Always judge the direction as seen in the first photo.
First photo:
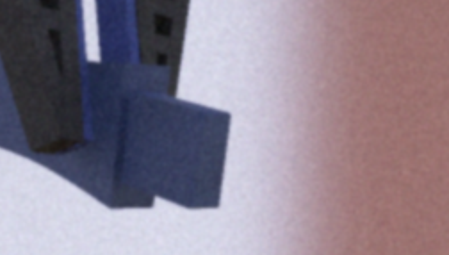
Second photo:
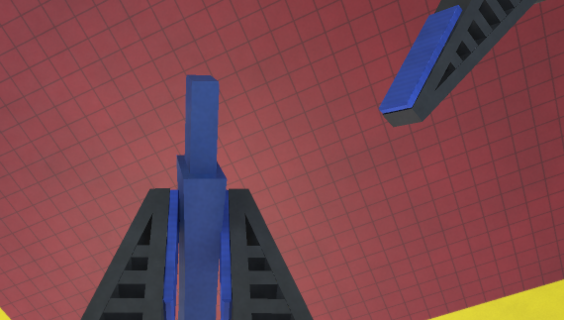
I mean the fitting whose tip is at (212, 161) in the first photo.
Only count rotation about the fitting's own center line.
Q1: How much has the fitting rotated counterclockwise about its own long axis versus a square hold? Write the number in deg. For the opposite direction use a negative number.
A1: 6
